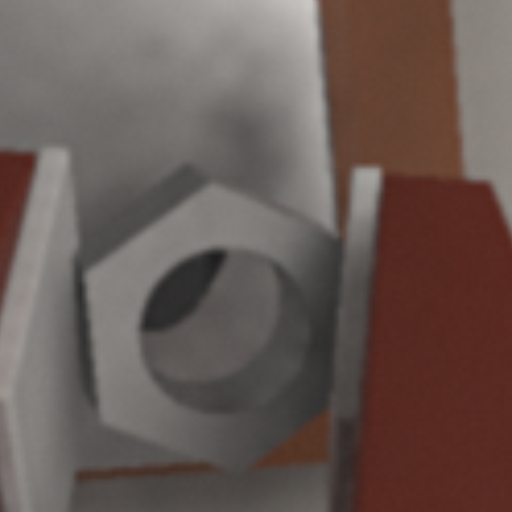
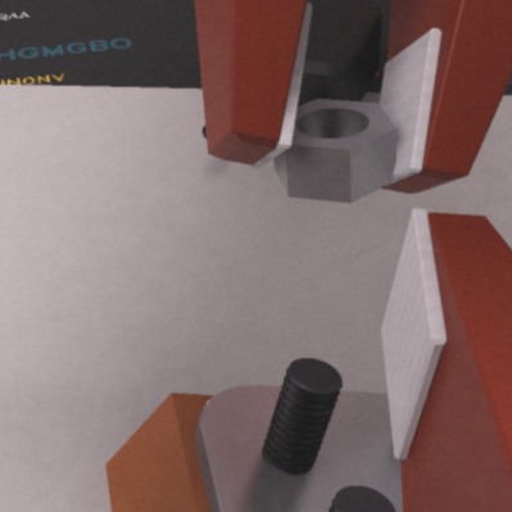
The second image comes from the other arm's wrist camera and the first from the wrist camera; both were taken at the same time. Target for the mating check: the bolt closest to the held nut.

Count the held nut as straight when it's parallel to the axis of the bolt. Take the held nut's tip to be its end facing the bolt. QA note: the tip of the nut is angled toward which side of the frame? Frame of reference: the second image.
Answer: Right

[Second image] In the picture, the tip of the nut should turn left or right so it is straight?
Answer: left

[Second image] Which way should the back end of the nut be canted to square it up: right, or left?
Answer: It should be canted right.

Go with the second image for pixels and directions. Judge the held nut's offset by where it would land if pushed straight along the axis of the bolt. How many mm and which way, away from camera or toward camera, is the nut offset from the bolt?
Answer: 6 mm toward the camera.

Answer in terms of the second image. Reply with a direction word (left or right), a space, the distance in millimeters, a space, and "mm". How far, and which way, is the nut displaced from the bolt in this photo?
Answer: left 5 mm
